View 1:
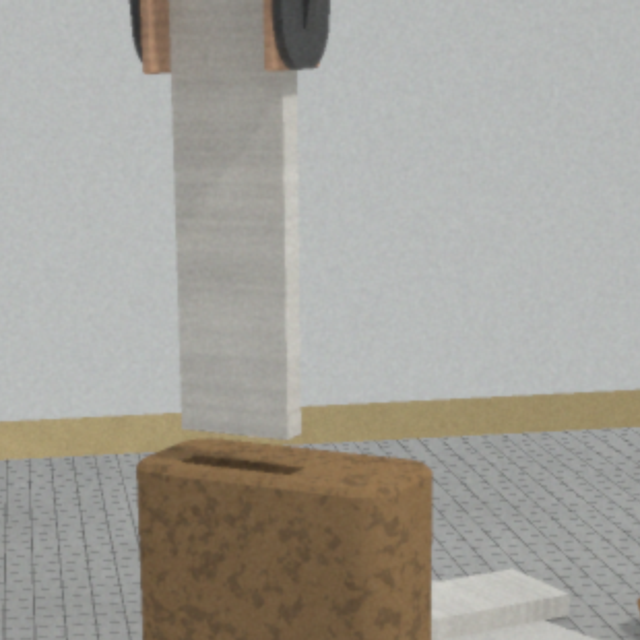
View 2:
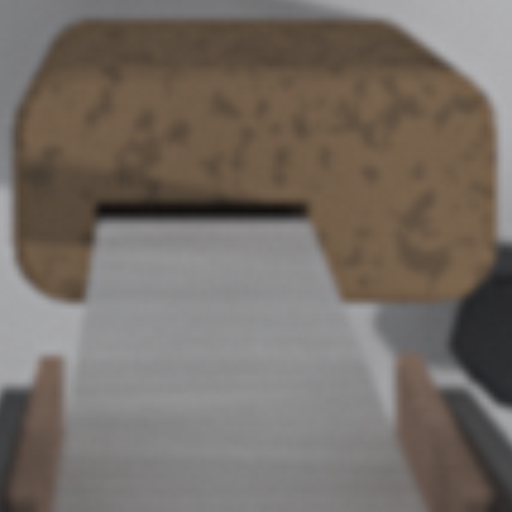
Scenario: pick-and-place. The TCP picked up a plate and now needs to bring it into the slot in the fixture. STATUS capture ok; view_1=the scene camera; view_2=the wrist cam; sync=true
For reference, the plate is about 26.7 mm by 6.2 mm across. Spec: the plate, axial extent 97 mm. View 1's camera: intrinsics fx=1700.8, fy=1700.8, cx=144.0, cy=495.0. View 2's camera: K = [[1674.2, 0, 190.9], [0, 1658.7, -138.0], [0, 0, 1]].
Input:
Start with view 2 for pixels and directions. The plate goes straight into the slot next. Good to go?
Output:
Yes. It's lined up and straight, so guide it straight in.

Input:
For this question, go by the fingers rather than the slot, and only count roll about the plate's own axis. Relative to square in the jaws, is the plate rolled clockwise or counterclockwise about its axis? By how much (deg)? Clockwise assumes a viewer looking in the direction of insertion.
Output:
0 deg
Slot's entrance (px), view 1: (241, 464)
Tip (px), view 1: (240, 431)
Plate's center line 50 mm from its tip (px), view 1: (235, 203)
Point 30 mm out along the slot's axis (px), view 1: (238, 330)
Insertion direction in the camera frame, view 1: [0.04, 0.97, 0.26]
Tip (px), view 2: (203, 243)
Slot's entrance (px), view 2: (201, 230)
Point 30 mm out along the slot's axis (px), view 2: (208, 290)
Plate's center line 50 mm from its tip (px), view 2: (217, 365)
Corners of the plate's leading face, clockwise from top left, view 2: (98, 219), (308, 219), (308, 267), (98, 267)
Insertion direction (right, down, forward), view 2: [-0.02, -0.01, 1.00]
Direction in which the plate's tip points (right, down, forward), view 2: [-0.02, -0.01, 1.00]
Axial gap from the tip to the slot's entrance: 7.5 mm
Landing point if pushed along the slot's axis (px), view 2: (201, 230)
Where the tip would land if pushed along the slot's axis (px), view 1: (241, 464)

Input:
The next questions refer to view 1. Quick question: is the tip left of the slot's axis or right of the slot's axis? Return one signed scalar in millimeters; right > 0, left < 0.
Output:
0.0

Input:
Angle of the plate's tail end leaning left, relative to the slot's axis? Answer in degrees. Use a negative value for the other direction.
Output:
0

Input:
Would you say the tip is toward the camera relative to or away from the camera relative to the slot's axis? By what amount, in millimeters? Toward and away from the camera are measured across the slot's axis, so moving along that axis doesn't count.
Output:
0.0 mm
